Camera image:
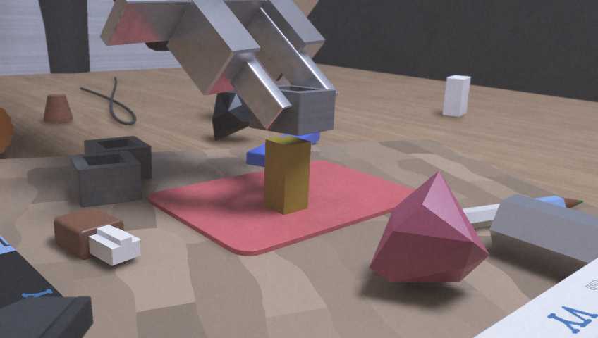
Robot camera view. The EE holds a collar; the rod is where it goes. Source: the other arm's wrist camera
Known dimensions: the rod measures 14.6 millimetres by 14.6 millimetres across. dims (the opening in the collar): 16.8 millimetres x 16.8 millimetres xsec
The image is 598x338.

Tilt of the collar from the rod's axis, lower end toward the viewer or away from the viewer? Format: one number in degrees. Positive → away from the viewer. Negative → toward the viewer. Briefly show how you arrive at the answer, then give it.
If it were straight, the collar would be seen about 78° from end-on
It's seen about 81° from end-on
Its top leans 81 - 78 = 3° away from the viewer, so its lower end points toward the viewer
So: -3

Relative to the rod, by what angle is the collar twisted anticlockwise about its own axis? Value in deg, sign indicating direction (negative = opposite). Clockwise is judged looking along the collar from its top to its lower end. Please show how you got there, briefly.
Across its lower end, its midline runs from [267, 124] to [317, 132]
Matched to the rod, that would run from [272, 123] to [312, 133]
So it's rolled about 12° anticlockwise
So: 12
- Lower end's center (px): [291, 128]
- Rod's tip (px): [288, 140]
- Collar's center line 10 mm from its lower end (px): [292, 106]
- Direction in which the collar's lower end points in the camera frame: [-0.05, 0.97, 0.23]
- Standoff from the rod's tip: 5.2 mm
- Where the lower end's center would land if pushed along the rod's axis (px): [291, 139]
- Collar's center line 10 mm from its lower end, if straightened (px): [292, 106]
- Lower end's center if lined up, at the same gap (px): [288, 128]
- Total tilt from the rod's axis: 3 deg
